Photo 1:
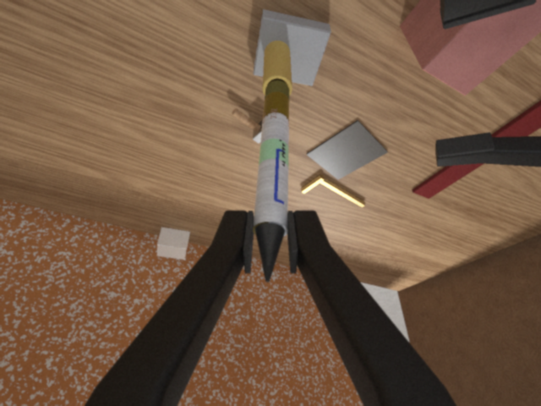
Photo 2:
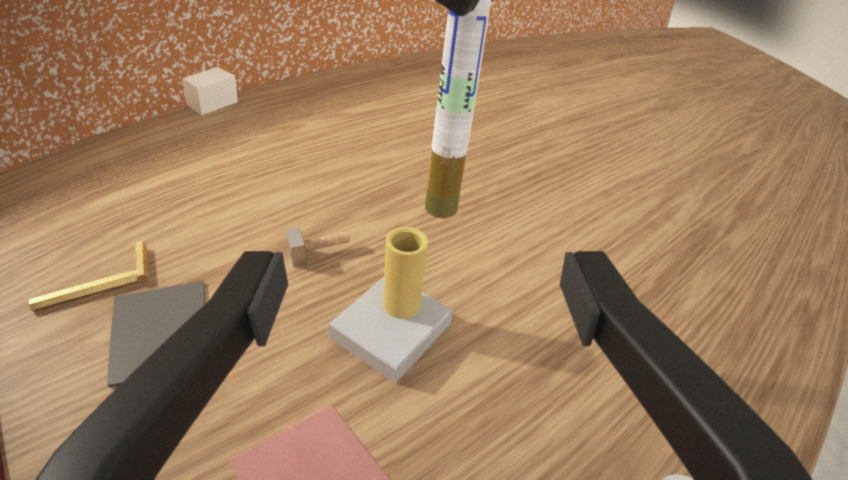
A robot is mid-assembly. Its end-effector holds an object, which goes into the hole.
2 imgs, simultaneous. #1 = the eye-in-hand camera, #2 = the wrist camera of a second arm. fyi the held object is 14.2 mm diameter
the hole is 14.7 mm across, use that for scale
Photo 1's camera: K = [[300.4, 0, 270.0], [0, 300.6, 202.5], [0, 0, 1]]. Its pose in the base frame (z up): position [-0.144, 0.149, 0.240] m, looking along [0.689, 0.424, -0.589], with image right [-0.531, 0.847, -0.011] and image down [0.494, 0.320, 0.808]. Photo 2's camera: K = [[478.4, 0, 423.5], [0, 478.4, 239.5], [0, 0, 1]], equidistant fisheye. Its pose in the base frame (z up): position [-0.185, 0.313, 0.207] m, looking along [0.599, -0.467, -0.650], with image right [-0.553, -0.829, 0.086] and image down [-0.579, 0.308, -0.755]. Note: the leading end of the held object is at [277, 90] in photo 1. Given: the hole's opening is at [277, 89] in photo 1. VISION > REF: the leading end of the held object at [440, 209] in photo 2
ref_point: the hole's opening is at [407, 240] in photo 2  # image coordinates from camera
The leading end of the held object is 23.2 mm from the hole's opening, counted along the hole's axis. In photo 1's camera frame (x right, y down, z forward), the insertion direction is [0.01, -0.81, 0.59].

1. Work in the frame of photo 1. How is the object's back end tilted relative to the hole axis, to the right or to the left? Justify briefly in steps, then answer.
Leading end at [277, 90]
50 mm back along its center line: [274, 150]
If it were straight, that would be at [277, 150]
The difference has a component of 3.4 px to the left
At about 2.04 px/mm, that's 3.4 / 2.04 = 1.7 mm
Its back end leans asin(1.7 / 50) = 2° that way, so its leading end points to the right
=> Left
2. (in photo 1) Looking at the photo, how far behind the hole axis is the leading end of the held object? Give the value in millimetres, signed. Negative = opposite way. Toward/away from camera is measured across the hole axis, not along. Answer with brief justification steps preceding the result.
Photo 1: leading end at [277, 90], hole at [277, 89]
Photo 2: leading end at [440, 209], hole at [407, 240]
Let g be the gap along the axis, d the offset away from photo 1's camera, and s the offset to the right in photo 1
s ≈ 0.0 mm
In photo 1 it looks 0.7 mm out along the axis: 0.55 g + 0.84 d = 0.7
In photo 2 it looks 13.4 mm across the axis (right is positive): -0.93 d - 0.36 s = 13.4
Solving: g = 23.3 mm, d = -14.4 mm
=> -14.4
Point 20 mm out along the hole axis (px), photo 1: [277, 107]
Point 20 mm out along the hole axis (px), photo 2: [410, 206]
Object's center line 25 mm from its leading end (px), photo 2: [448, 159]
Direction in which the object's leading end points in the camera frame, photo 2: [-0.10, 0.77, 0.63]
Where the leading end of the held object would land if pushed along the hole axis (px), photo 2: [435, 249]
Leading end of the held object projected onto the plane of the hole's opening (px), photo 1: [277, 68]
